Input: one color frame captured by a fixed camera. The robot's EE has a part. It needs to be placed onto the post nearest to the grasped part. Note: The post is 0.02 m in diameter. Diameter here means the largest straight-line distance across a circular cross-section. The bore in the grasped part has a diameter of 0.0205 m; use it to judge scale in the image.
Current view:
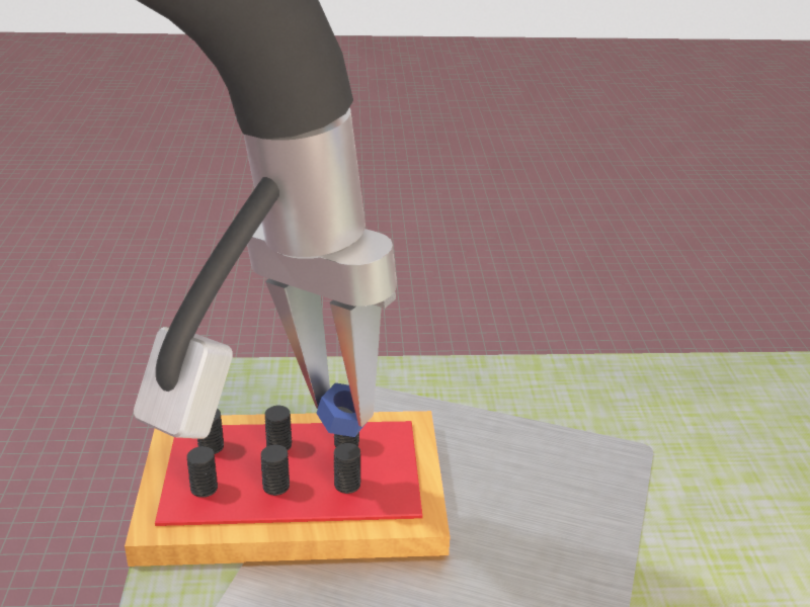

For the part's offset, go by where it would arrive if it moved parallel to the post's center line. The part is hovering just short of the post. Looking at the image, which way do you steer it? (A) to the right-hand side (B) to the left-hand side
A
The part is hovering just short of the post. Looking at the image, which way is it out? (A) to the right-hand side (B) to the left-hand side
B
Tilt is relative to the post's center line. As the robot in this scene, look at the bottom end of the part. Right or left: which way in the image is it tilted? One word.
left
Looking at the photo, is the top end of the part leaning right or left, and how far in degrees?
Right, 14°
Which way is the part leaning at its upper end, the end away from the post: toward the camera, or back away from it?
Toward the camera
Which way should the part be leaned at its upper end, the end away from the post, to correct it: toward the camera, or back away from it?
Back away from it
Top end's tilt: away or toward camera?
toward
